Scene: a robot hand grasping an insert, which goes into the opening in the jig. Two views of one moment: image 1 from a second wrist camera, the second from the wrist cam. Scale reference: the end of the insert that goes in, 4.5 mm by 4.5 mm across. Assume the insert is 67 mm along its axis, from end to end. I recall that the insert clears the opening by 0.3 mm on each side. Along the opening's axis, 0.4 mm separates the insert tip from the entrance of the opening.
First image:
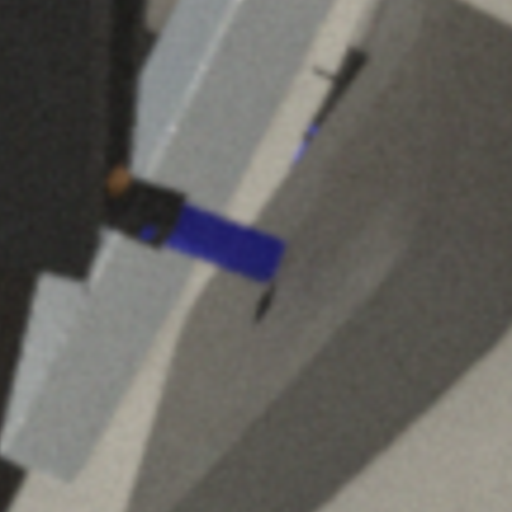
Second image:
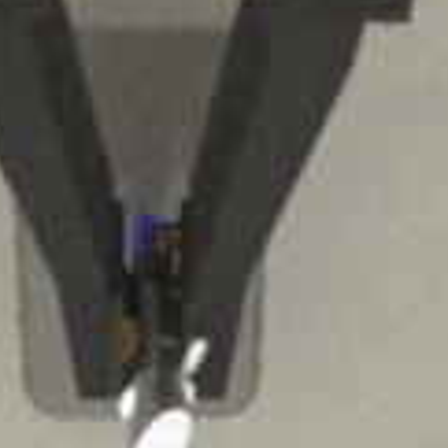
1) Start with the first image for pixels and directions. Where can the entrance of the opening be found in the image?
[264, 304]
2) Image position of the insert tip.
[276, 263]
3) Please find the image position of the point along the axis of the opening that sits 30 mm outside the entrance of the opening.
[29, 192]
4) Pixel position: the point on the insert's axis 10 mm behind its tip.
[197, 232]
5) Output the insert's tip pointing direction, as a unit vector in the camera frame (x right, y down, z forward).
[0.93, 0.36, -0.04]
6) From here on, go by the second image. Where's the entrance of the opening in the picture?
[173, 235]
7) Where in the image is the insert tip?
[146, 225]
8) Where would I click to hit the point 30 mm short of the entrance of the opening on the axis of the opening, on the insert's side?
[179, 300]
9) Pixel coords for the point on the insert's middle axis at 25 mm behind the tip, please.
[150, 289]
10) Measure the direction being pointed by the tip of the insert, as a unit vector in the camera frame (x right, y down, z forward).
[-0.03, -0.46, 0.89]
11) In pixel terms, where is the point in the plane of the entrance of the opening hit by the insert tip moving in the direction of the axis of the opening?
[146, 224]
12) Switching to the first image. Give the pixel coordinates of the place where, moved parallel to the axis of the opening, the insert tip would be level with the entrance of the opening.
[279, 264]
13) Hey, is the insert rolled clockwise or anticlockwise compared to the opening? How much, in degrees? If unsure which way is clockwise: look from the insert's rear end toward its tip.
Unclear from this view: somewhere between 38.0° clockwise and 3.0° clockwise. A closer look or another angle would help.
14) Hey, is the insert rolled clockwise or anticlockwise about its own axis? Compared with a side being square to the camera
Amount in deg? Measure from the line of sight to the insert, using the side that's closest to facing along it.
Unclear from this view: probably between 17.0° clockwise and 40.0° anticlockwise. I'd look again from closer, or from another side.
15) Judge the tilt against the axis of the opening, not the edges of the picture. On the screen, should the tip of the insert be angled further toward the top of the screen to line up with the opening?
No
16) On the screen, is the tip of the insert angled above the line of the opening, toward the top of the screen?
Yes
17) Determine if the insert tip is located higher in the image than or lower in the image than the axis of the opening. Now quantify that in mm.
Higher, 4.9 mm
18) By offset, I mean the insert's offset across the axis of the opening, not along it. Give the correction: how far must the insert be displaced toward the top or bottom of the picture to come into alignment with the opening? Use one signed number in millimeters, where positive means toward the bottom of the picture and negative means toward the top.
+4.9 mm
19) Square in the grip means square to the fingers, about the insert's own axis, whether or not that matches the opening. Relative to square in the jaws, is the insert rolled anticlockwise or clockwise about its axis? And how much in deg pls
Can't tell exactly from this view: probably between 53.0° clockwise and 18.0° clockwise. A closer look or another angle would help.
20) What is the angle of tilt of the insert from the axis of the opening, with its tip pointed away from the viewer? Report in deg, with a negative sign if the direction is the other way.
-2.9
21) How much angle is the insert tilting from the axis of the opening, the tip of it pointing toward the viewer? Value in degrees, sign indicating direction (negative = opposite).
2.9
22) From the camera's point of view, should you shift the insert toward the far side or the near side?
The near side
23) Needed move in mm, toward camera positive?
1.8 mm
